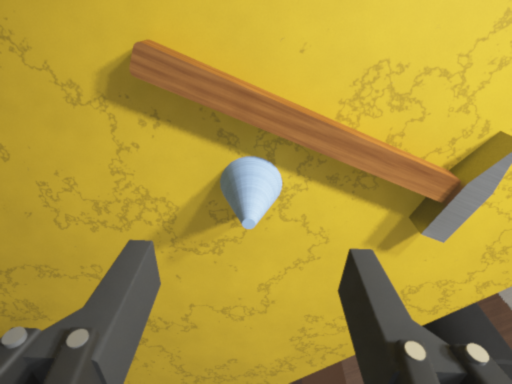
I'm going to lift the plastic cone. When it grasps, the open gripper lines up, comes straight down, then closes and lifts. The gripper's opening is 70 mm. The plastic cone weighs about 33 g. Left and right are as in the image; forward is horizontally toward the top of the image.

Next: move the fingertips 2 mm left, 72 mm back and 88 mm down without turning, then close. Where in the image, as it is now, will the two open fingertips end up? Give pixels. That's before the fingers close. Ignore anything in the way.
[205, 247] and [297, 251]

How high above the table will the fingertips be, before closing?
31 mm

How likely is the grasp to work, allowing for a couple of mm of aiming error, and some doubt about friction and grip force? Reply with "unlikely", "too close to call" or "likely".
unlikely

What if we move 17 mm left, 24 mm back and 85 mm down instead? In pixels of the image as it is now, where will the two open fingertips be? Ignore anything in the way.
[175, 195] and [280, 200]

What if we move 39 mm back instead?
[172, 327] and [329, 333]

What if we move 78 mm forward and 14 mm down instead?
[122, 23] and [374, 34]
